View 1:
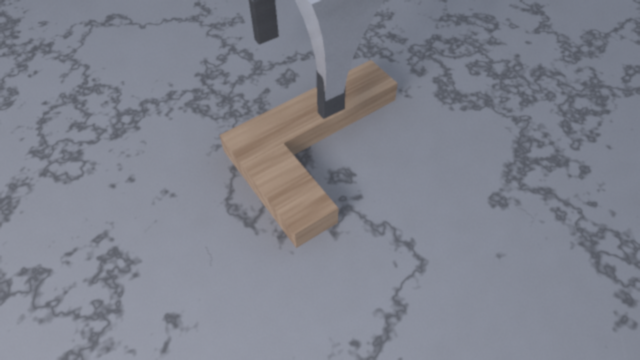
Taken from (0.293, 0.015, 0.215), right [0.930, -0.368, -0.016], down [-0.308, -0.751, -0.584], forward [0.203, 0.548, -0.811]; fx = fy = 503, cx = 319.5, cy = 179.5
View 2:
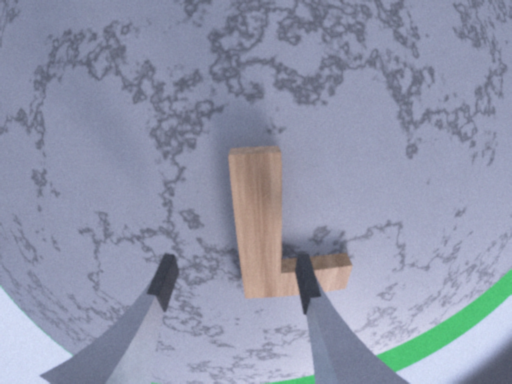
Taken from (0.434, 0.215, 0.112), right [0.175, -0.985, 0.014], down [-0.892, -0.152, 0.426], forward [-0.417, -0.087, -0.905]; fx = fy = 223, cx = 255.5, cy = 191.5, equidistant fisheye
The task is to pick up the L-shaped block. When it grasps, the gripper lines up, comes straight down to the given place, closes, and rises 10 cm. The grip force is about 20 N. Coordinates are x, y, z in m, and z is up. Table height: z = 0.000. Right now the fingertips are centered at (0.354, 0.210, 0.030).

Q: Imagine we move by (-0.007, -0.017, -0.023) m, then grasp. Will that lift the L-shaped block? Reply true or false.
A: true
